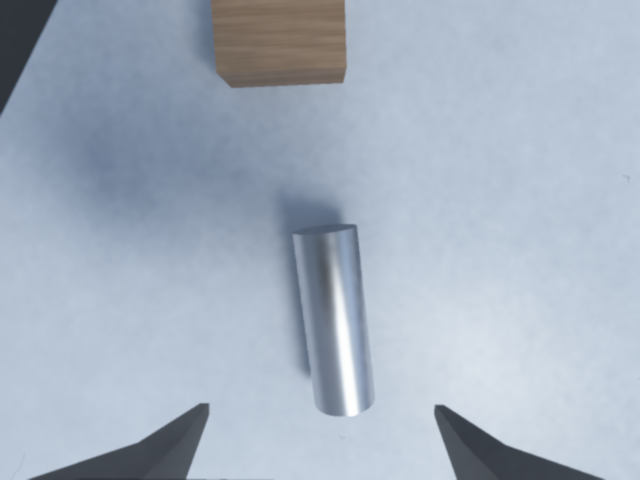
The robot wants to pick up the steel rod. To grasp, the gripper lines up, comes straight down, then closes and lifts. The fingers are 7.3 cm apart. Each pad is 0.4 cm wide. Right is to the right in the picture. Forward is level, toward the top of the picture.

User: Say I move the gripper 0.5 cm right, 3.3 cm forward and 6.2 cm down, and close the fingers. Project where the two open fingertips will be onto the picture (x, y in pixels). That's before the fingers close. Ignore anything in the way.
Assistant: (254, 266) and (412, 266)

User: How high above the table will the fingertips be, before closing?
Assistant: 0.9 cm

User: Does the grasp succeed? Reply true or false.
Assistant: true
